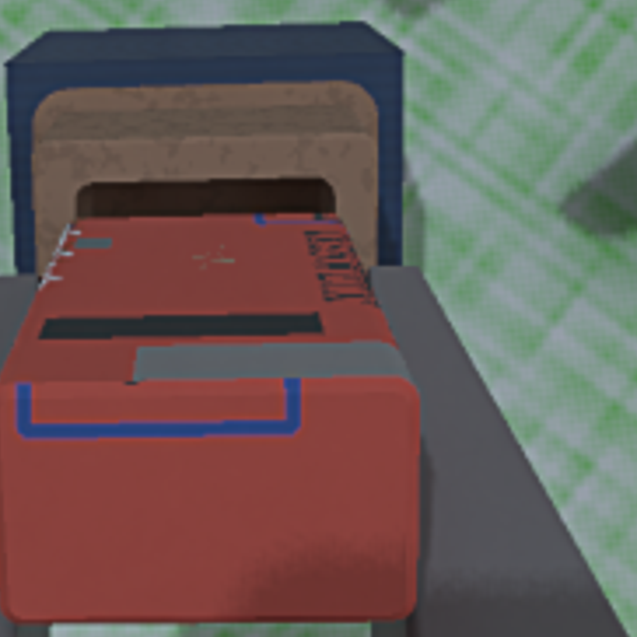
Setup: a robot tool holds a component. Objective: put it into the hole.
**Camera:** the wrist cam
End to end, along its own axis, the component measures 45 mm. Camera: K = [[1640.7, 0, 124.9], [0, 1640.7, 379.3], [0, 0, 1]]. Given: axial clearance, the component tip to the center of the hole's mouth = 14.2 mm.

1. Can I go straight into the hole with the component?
Yes. It's lined up and straight, so push it straight in.
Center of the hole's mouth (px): (205, 259)
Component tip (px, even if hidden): (205, 298)
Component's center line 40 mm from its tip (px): (204, 474)
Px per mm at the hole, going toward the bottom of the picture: 11.8
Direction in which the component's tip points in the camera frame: [0.05, -0.27, 0.96]
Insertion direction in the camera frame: [0.05, -0.28, 0.96]
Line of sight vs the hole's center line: 12 degrees
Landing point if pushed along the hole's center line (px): (205, 259)
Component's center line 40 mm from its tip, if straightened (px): (202, 476)
